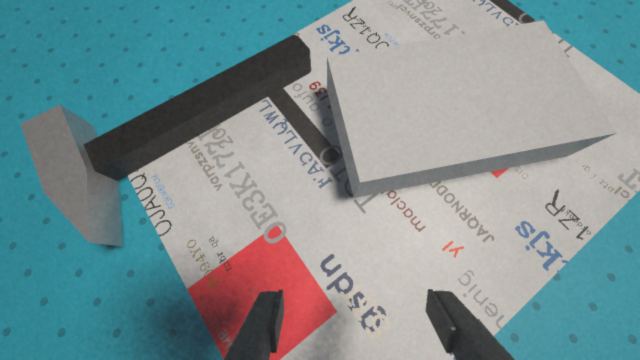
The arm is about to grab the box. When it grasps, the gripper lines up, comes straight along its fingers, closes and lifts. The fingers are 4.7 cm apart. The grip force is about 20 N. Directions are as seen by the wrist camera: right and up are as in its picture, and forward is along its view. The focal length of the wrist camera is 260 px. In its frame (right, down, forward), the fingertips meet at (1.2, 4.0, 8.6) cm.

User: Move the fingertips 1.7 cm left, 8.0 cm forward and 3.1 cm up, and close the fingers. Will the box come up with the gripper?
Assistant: No.

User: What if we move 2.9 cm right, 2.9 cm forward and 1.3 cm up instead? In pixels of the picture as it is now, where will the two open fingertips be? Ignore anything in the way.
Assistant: (358, 241) and (465, 241)

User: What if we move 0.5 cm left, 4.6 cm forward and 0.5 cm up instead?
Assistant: (286, 248) and (378, 248)

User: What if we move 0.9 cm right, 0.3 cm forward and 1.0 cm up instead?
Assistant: (310, 266) and (448, 265)
